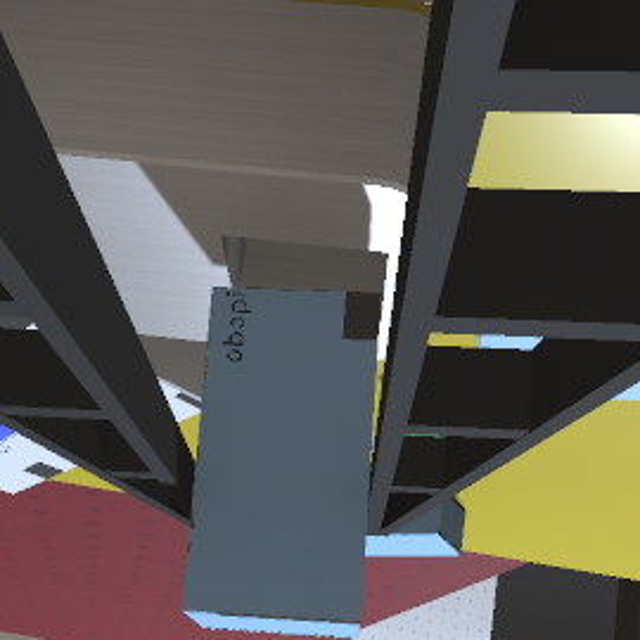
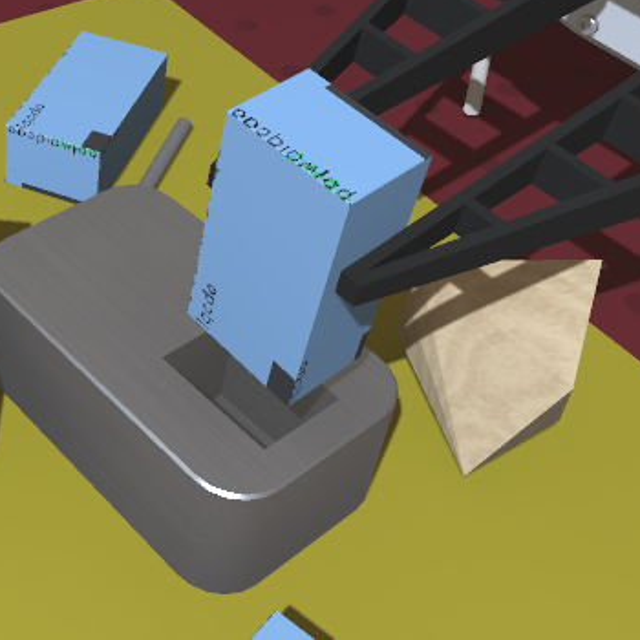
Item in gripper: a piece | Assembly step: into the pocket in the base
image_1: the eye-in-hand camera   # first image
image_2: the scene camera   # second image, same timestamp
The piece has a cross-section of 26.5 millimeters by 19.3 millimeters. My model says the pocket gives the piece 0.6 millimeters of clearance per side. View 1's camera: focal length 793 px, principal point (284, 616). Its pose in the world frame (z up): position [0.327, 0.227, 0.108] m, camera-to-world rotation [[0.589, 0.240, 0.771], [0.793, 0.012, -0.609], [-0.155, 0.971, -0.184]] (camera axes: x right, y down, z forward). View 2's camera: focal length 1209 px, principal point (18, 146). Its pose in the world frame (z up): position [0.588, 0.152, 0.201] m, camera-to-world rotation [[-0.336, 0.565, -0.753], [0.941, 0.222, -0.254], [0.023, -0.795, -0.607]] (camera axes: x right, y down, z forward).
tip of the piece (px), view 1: (298, 320)
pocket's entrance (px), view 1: (305, 282)
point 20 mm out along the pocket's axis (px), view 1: (288, 386)
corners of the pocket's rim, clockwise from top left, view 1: (220, 235), (388, 252), (380, 323), (235, 307)
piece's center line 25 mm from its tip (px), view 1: (287, 463)
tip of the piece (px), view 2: (272, 335)
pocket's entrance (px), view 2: (249, 377)
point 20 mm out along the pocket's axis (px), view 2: (264, 303)
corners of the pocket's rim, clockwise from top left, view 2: (161, 357), (236, 314), (339, 398), (264, 449)
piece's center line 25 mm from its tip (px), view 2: (296, 245)
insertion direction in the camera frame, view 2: [-0.02, 0.79, 0.61]
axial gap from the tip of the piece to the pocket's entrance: 9.8 mm
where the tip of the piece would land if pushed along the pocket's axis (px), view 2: (264, 370)
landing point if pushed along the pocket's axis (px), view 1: (307, 268)

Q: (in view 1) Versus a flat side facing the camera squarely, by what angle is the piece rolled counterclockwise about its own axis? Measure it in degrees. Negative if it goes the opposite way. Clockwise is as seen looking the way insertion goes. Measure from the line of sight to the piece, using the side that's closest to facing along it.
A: 5

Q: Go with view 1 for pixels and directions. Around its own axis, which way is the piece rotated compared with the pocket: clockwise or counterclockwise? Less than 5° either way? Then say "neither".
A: neither

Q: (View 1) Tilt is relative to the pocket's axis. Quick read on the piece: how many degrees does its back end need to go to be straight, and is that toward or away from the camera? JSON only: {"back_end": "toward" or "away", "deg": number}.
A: {"back_end": "toward", "deg": 2}

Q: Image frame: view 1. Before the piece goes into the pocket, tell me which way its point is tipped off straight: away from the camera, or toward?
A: Toward

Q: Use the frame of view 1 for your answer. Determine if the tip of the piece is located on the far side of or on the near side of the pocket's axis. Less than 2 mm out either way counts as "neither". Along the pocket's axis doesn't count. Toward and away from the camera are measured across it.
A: near side

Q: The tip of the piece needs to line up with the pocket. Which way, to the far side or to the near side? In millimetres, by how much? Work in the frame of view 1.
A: 3.8 mm to the far side

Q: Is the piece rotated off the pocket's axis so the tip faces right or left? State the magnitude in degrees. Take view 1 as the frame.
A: 5° left

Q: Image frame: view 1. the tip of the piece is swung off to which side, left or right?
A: left

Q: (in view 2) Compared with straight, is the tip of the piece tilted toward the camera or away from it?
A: The tip is tilted 5° away from the camera.

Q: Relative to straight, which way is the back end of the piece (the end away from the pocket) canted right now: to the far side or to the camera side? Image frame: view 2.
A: Camera side
